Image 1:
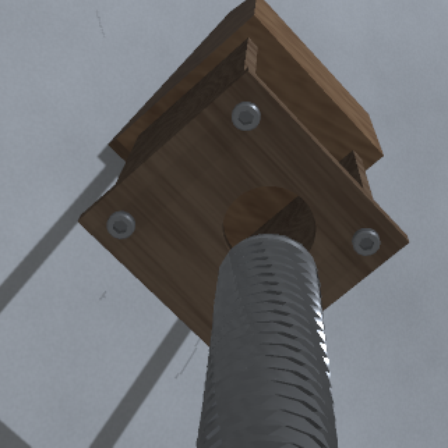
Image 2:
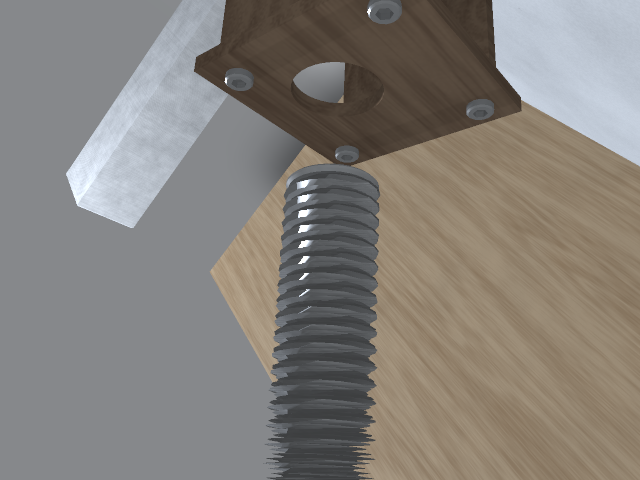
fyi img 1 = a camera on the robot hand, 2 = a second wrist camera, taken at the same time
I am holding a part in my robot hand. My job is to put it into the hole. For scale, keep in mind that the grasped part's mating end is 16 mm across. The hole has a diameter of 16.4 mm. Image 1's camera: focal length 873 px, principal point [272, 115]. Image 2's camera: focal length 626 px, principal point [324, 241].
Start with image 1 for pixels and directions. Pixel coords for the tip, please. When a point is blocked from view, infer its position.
[268, 277]
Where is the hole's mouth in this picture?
[269, 229]
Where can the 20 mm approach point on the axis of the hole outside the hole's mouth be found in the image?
[268, 283]
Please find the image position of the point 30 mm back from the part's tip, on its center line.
[267, 391]
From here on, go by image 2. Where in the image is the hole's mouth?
[337, 91]
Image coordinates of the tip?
[332, 184]
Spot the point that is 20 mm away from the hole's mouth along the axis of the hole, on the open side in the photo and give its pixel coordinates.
[332, 194]
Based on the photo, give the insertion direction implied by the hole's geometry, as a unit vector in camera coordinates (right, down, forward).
[0.05, -0.93, 0.36]
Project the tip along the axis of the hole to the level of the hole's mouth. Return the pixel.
[337, 91]
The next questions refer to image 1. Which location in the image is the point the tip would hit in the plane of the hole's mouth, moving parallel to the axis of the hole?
[269, 229]
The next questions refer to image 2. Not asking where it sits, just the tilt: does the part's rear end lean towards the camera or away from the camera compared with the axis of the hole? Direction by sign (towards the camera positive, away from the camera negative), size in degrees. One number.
0.1
